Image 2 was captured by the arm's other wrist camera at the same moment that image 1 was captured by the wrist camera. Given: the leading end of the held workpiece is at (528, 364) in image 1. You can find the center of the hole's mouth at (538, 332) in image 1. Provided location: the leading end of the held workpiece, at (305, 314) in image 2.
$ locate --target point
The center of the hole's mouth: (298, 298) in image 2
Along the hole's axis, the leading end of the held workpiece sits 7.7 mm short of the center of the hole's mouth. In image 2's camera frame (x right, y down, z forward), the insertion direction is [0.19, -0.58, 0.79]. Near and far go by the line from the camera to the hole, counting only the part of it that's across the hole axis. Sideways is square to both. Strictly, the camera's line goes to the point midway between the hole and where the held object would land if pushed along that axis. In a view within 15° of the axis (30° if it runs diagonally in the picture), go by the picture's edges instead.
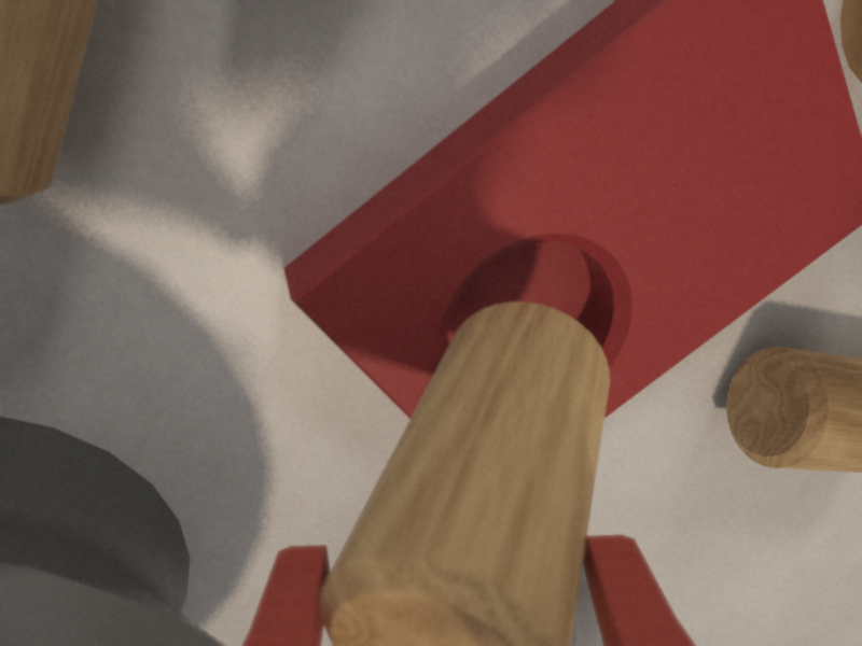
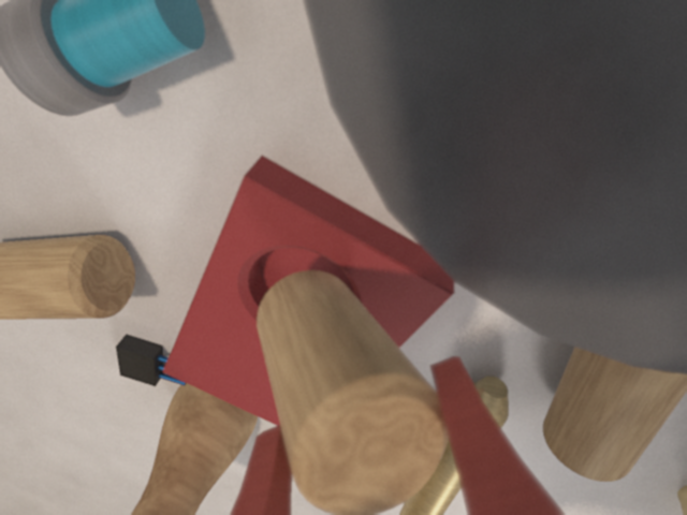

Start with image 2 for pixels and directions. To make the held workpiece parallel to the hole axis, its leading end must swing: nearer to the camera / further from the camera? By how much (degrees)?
Nearer, 28°

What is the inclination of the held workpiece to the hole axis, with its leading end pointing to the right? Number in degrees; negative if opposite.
-19

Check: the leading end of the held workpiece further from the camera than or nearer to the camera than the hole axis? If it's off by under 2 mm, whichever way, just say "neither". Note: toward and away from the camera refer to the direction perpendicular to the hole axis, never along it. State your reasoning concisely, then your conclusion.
Image 2: leading end at (305, 314), hole at (298, 298)
Image 1: leading end at (528, 364), hole at (538, 332)
Let g be the gap along the axis, d the offset away from image 2's camera, and s the offset to the right in image 2
s ≈ 3.0 mm
In image 2 it looks 2.7 mm out along the axis: 0.71 g + 0.71 d - 0.01 s = 2.7
In image 1 it looks -4.0 mm across the axis (right is positive): 1.0 d - 0.08 s = -4.0
Solving: g = 7.6 mm, d = -3.8 mm
Answer: Nearer

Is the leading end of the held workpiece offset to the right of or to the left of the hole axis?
Right

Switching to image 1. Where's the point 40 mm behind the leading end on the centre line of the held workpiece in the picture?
(449, 605)

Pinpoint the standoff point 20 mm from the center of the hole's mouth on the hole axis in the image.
(602, 405)

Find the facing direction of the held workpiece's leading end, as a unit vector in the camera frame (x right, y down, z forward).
[0.30, -0.51, 0.81]

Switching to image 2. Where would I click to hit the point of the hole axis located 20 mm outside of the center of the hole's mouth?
(272, 360)

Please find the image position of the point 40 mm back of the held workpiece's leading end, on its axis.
(364, 428)

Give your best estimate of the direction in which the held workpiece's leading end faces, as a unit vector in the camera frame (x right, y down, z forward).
[-0.29, -0.29, 0.91]

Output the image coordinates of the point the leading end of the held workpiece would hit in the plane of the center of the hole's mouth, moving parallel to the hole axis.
(314, 292)

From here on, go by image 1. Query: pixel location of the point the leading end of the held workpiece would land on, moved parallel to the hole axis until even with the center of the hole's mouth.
(508, 339)

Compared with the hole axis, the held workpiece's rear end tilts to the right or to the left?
Left

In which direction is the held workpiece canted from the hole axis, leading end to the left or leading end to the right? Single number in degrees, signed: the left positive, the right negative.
-28
